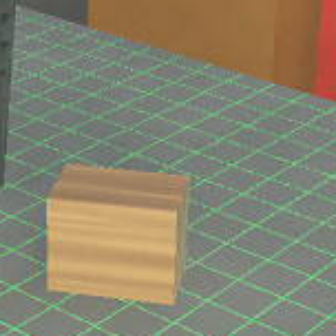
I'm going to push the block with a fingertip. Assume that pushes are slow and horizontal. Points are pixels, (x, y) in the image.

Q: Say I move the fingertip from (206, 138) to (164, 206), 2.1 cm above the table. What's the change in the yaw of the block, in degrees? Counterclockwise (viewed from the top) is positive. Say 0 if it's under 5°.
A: -25
